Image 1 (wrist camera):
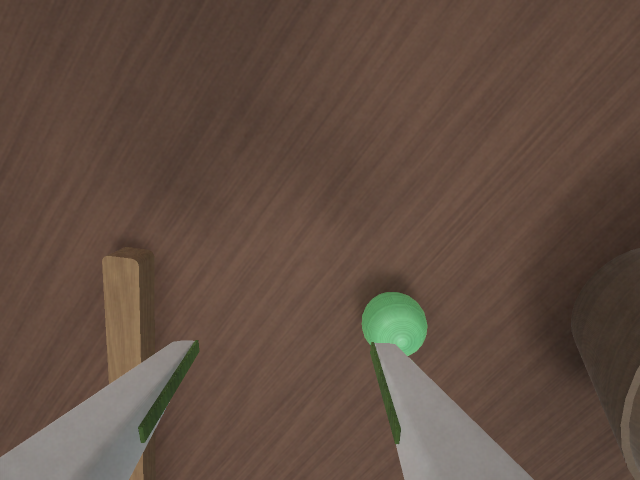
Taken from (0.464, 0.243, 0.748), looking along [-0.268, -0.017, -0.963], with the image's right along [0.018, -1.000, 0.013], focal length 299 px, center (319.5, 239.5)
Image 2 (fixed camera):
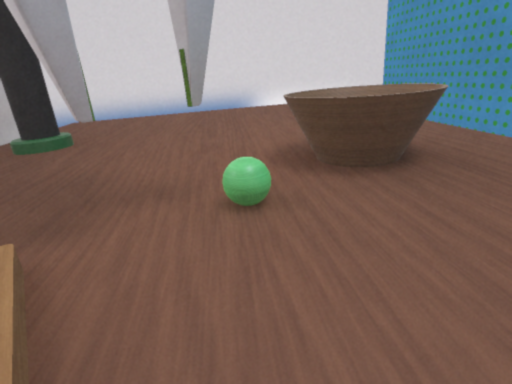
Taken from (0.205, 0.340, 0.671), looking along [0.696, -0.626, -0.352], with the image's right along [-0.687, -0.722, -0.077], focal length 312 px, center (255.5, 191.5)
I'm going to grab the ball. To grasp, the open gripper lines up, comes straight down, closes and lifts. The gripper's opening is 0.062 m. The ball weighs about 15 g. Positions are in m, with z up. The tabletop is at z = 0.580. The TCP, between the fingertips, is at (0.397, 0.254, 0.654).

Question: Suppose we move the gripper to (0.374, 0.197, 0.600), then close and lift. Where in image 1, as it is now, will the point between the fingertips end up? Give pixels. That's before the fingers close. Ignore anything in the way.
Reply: (396, 325)

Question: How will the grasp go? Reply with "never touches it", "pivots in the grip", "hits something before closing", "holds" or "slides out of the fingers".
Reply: holds

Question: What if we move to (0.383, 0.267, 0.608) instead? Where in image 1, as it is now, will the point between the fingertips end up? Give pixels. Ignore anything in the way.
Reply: (269, 317)

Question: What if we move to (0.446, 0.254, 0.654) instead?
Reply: (282, 214)

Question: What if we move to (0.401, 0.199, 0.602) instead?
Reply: (397, 280)

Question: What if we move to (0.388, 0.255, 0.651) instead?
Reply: (282, 361)
